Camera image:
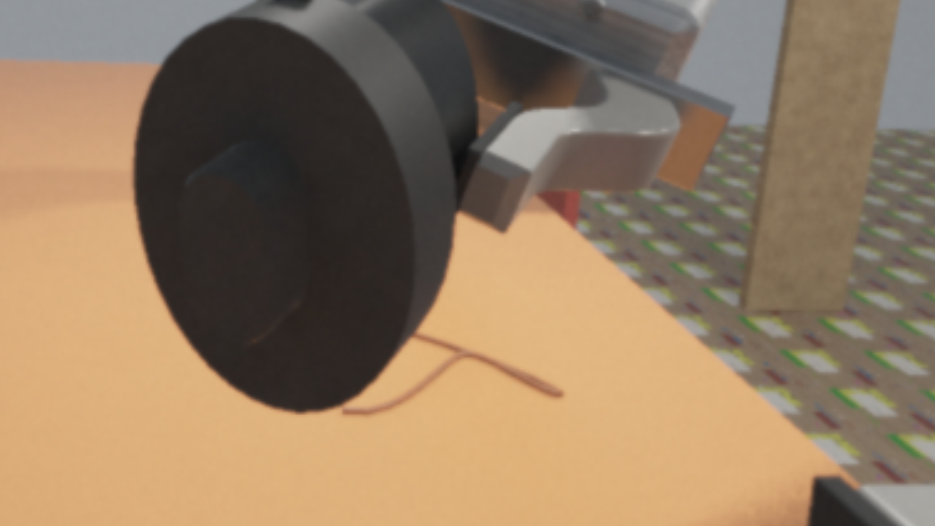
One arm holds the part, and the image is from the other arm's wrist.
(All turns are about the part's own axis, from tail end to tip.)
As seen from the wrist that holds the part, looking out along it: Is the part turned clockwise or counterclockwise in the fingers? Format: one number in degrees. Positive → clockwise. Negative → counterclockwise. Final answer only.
18
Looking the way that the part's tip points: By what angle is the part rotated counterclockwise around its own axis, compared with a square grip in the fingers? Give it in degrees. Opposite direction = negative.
-18
